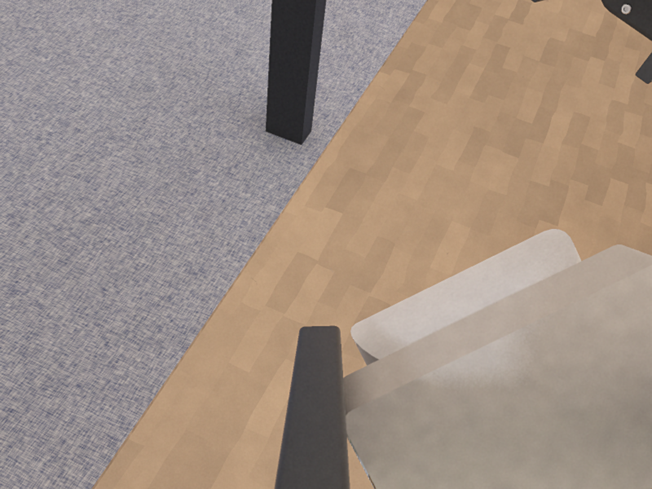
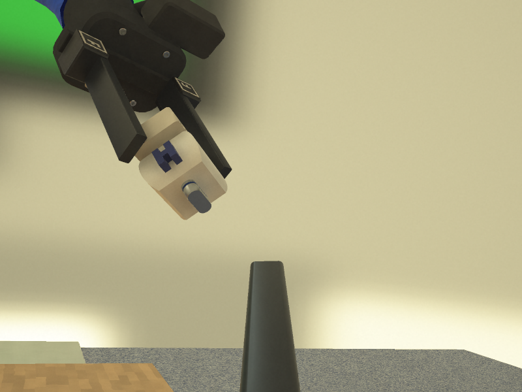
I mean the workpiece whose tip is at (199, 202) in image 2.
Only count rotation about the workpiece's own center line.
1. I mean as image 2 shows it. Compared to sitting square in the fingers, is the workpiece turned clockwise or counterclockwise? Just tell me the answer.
clockwise
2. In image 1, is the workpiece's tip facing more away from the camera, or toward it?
away
